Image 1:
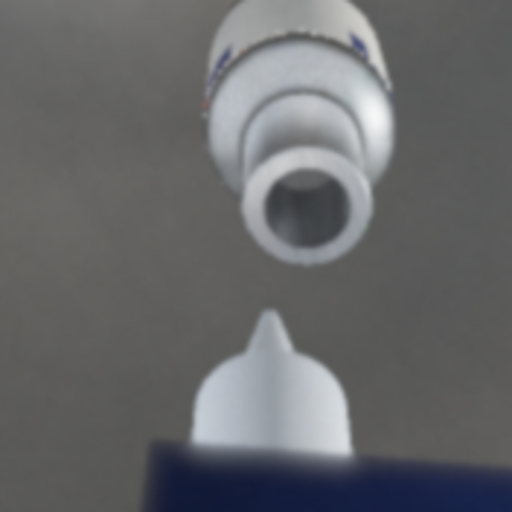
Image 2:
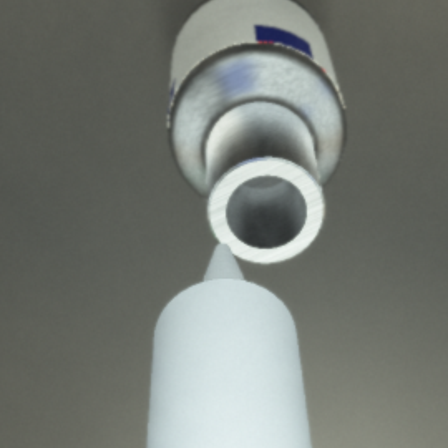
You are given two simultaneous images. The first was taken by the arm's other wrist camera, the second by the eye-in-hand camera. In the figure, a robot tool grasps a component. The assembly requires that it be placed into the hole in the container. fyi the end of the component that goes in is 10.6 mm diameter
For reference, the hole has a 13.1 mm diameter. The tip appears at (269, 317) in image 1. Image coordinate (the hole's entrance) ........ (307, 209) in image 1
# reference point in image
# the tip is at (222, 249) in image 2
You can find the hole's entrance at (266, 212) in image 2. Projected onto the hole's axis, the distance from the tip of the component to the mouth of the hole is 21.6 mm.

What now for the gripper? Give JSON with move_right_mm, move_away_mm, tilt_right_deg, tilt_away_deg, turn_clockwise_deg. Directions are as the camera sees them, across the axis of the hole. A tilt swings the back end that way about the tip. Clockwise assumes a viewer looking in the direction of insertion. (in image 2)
{"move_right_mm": 7.0, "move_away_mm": 5.3, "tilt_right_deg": 0, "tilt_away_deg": 0, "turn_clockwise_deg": 0}
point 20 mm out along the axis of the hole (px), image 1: (312, 267)
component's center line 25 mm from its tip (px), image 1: (271, 417)
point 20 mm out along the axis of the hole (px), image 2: (273, 273)
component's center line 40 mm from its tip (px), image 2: (228, 414)
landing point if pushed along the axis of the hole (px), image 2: (220, 185)
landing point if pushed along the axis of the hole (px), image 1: (268, 249)
